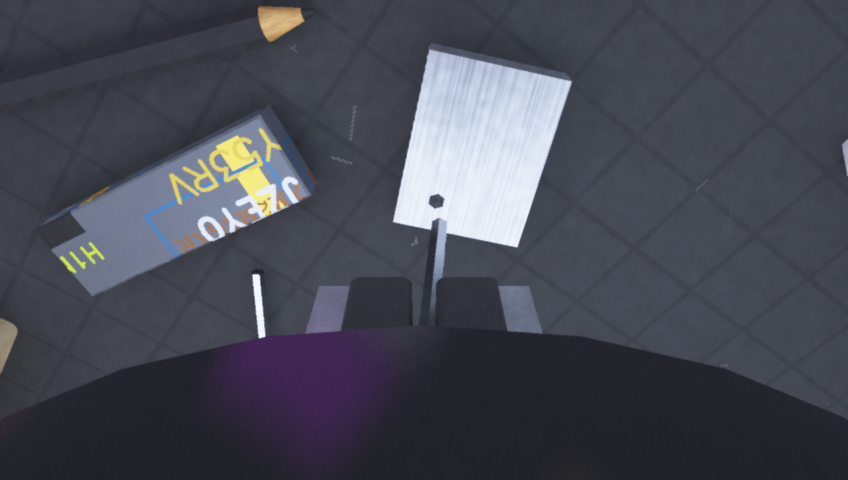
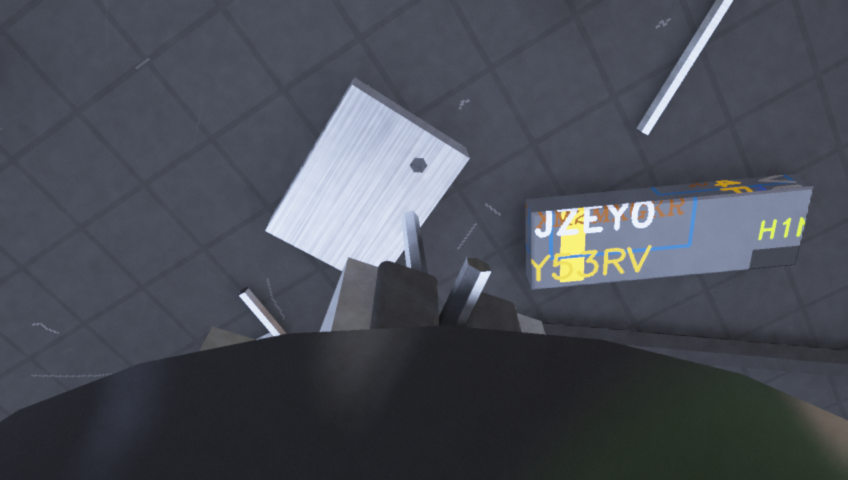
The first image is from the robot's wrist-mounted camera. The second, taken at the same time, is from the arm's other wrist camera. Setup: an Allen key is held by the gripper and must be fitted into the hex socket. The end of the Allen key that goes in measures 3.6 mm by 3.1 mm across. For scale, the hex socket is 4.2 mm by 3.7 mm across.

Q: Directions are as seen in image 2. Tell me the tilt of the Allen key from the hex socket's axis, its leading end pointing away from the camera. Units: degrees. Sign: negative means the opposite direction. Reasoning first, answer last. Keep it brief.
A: Leading end at [409, 217]
20 mm back along its center line: [416, 265]
If it were straight, that would be at [411, 266]
The difference has a component of 0.2 px towards the camera
At about 4.9 px/mm, that's 0.2 / 4.9 = 0.0 mm
Its tail end leans asin(0.0 / 20) = 0° that way
=> 0

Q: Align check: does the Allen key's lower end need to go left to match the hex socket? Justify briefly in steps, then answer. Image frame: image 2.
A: Leading end at [409, 217], hex socket at [418, 165]
Gap along the axis ≈ 20.7 mm
Pushed straight in, it lands at [408, 180]
Its miss has a component of 11.0 px left
Scale that way ≈ 4.24 px/mm
Offset = 11.0 / 4.24 = 2.6 mm
=> No

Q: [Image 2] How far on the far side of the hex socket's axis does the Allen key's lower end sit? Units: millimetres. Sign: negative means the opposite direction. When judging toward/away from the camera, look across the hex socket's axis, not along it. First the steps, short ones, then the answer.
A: Image 2: leading end at [409, 217], hex socket at [418, 165]
Image 1: leading end at [439, 224], hex socket at [436, 201]
Let g be the gap along the axis, d the offset away from image 2's camera, and s the offset to the right in image 2
s ≈ -2.6 mm
In image 2 it looks 10.5 mm out along the axis: 0.35 g + 0.94 d + 0.02 s = 10.5
In image 1 it looks 4.8 mm out along the axis: 0.42 g - 0.82 d + 0.39 s = 4.8
Solving: g = 20.7 mm, d = 3.5 mm
=> +3.5
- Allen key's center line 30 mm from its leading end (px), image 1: [430, 310]
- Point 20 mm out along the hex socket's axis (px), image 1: [435, 241]
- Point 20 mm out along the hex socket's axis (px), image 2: [421, 199]
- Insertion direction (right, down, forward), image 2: [-0.04, -0.46, 0.89]
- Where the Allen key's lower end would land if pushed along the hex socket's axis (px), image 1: [440, 184]

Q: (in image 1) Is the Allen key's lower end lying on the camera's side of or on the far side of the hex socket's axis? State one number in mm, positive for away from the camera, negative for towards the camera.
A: -4.4

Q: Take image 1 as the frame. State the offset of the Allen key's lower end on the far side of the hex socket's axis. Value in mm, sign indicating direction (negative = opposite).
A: -4.4

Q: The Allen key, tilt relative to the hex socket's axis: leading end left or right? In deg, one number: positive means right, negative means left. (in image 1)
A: +2
